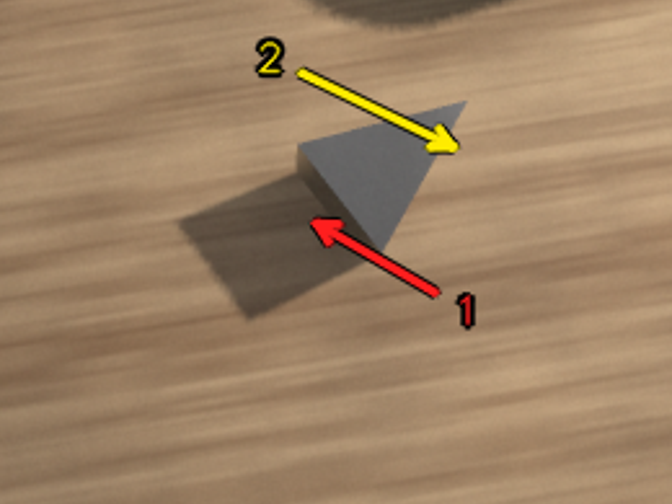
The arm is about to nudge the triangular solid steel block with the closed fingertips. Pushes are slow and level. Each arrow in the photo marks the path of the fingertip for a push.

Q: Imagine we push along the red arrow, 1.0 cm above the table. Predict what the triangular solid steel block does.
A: It slides, and turns clockwise by about 50° (seen from above).
